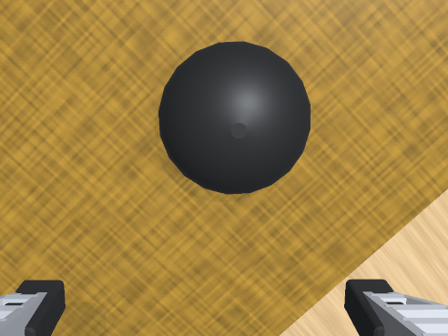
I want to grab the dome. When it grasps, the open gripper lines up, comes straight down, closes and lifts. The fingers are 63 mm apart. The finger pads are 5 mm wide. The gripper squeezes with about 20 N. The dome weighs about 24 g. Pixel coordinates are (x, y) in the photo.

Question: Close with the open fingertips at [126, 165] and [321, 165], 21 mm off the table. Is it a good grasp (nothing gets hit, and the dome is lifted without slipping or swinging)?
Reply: No
